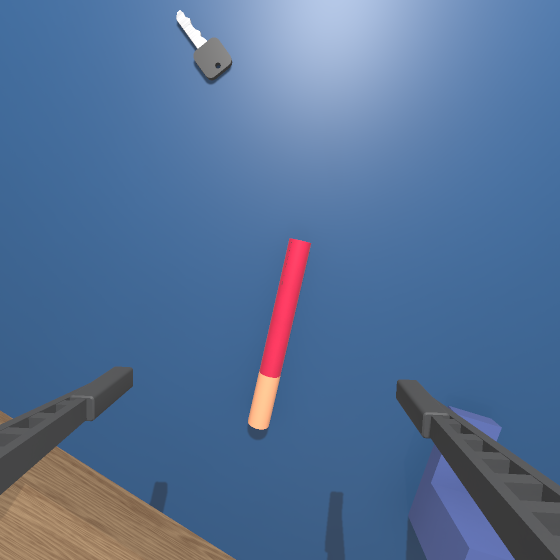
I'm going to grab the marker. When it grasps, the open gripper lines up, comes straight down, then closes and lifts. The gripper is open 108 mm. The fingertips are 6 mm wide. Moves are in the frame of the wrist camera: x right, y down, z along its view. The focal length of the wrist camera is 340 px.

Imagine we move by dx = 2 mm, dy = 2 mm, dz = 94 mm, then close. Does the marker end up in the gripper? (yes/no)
no

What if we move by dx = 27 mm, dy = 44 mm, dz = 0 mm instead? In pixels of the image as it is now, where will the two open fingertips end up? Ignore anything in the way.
(197, 483) and (461, 498)

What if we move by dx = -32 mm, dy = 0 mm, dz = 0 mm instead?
(56, 377) and (316, 389)

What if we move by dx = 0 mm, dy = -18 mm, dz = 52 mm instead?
(172, 319) and (364, 326)

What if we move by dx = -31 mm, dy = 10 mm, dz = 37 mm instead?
(103, 376) and (310, 386)
